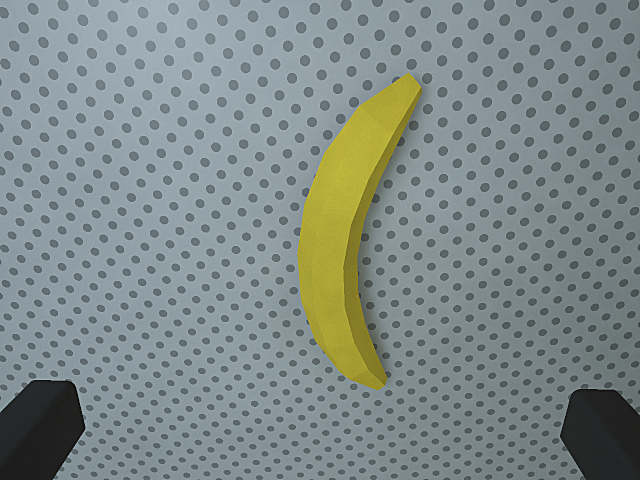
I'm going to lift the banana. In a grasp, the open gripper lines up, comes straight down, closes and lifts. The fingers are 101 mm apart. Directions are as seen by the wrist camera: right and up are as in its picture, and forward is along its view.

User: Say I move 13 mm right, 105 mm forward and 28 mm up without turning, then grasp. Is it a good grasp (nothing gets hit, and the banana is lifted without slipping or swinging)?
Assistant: No.

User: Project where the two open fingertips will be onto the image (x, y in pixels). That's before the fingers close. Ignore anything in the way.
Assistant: [234, 255] and [466, 259]

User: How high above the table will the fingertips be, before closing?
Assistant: 36 mm
